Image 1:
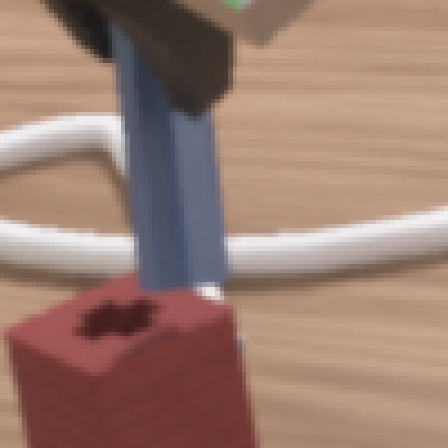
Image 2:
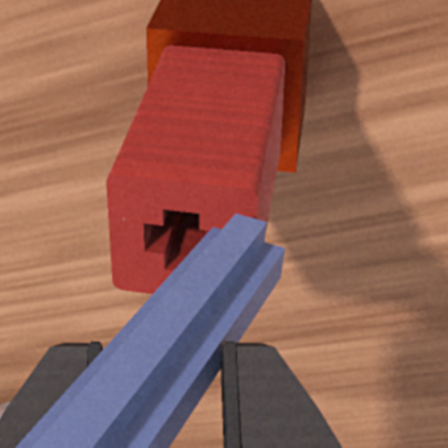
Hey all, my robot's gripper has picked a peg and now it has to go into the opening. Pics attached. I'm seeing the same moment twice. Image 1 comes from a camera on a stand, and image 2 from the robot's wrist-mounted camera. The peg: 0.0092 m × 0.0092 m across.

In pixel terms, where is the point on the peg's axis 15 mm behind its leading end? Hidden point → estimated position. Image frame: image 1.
[169, 146]

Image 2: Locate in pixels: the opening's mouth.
[181, 242]

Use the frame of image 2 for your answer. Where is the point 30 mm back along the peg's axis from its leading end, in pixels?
[140, 390]

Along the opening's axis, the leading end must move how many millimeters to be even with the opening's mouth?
4.8 mm

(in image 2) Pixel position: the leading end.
[246, 252]

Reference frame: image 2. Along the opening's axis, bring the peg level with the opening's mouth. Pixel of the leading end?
[251, 226]

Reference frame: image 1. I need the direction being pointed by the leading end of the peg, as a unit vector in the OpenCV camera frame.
[0.11, 0.99, -0.04]

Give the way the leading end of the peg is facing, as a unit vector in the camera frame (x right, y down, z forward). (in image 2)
[0.41, -0.25, 0.88]

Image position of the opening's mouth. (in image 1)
[117, 319]

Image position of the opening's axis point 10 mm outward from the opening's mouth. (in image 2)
[165, 295]

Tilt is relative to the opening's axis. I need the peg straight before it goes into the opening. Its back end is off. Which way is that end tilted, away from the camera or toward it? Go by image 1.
Away from the camera.

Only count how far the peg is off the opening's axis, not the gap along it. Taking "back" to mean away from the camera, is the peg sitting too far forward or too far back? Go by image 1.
too far forward

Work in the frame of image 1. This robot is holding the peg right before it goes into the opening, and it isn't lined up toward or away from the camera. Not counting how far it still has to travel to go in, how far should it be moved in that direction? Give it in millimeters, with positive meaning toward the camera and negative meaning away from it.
-5.7 mm

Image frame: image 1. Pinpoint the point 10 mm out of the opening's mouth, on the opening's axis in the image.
[101, 236]

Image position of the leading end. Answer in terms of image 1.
[185, 285]

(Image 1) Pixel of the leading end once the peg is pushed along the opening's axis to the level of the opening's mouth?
[193, 326]

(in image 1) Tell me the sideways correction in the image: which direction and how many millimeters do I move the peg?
Left, 7.9 mm

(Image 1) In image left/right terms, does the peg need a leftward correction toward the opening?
Yes

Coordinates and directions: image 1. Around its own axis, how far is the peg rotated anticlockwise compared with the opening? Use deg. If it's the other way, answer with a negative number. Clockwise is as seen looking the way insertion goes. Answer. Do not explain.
-3

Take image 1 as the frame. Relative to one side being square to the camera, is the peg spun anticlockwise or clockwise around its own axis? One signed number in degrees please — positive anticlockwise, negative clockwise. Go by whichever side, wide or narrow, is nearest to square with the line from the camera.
30
